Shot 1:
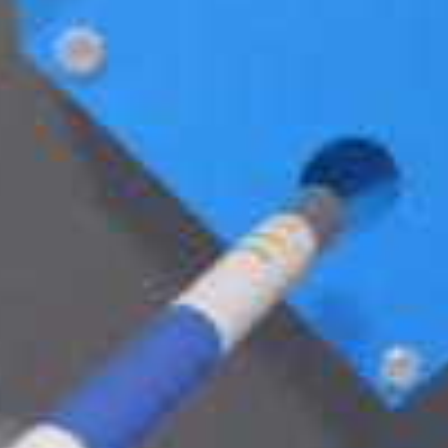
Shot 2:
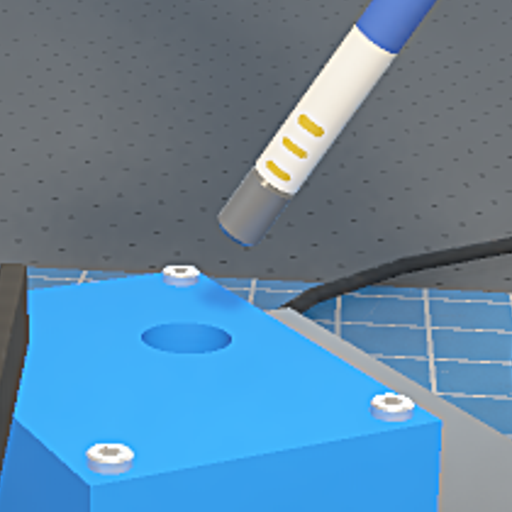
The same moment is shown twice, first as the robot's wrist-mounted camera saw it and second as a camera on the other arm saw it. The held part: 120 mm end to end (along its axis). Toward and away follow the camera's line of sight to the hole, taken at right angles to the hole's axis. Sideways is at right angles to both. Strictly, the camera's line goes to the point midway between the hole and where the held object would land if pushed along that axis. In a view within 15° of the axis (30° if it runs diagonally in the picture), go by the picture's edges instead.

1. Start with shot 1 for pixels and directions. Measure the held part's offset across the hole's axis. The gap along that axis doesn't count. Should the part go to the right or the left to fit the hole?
It should go to the right.
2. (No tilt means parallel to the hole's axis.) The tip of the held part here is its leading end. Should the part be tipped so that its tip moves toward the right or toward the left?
Its tip should move toward the left.
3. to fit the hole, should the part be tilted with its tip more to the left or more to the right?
left
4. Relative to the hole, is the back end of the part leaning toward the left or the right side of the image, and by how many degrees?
Toward the left side, 27 degrees
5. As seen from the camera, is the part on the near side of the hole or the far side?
near
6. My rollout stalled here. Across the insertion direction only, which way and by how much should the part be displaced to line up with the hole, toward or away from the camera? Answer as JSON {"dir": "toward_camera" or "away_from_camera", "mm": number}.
{"dir": "away_from_camera", "mm": 9}
